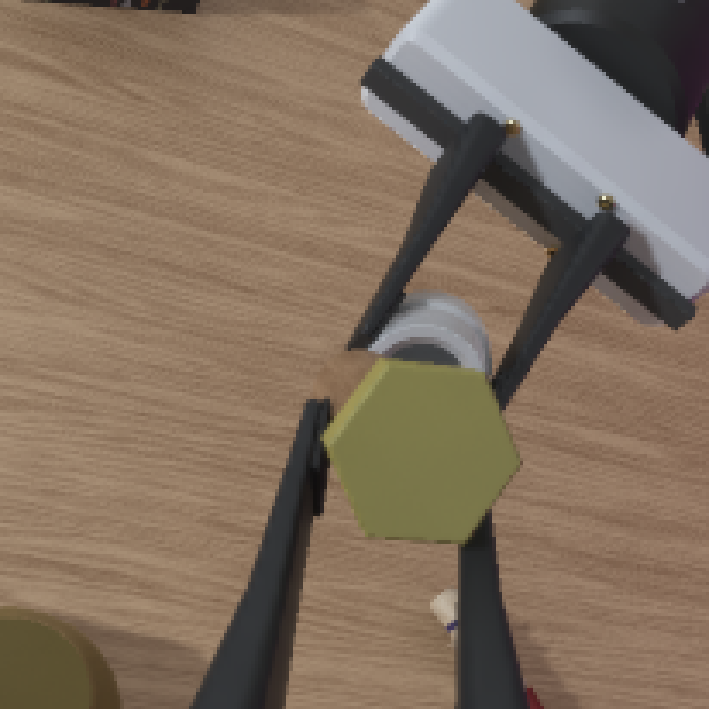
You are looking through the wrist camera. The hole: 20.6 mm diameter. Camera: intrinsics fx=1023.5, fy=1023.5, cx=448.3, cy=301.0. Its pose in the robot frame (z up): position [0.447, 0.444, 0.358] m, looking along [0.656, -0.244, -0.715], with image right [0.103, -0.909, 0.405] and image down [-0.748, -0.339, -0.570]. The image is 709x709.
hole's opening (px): (422, 389)
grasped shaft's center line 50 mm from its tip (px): (398, 429)
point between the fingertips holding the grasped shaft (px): (392, 424)
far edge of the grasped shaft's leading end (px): (350, 430)
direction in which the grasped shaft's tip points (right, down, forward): [-0.22, -0.02, 0.98]
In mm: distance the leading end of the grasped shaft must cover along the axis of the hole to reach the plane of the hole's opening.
Can't tell exactly at this size: probably 9 to 34 mm. A closer look would settle it.
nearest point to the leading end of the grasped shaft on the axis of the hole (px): (419, 412)
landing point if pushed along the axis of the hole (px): (365, 372)
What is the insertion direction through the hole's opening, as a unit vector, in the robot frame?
[0.78, -0.19, -0.59]
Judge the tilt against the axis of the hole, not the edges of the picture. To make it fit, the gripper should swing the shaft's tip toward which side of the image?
Right
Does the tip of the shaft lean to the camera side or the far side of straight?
It leans to the far side, by 12°.
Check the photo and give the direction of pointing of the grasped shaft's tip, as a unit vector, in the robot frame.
[0.64, -0.03, -0.77]
